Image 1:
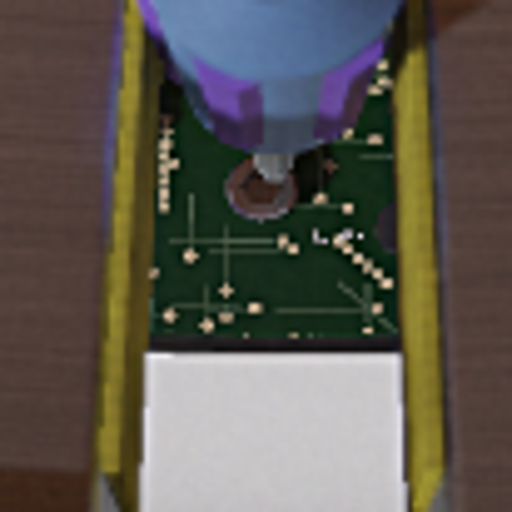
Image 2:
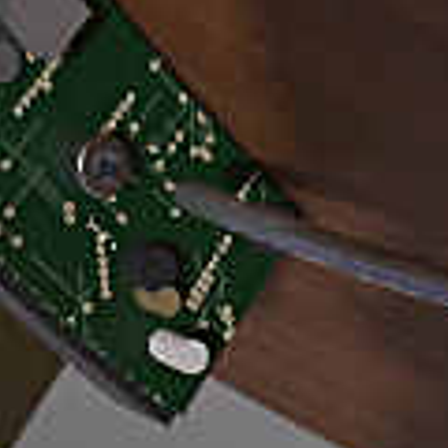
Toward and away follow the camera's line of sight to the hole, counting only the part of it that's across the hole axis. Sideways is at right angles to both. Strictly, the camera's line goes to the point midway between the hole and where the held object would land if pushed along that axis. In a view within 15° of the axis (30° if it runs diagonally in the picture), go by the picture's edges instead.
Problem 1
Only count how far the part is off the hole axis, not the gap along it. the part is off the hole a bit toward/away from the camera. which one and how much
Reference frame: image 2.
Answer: away, 2 mm
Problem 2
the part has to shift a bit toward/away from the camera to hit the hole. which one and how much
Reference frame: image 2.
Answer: toward, 2 mm
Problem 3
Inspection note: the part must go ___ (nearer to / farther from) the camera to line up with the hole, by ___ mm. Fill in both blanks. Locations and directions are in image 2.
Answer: Nearer to, 2 mm
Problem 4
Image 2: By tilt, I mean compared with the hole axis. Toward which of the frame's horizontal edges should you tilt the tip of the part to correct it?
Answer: Toward the bottom edge
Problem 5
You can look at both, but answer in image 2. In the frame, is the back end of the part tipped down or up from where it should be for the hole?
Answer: down
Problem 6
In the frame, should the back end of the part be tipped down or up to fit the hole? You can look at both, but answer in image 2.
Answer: up
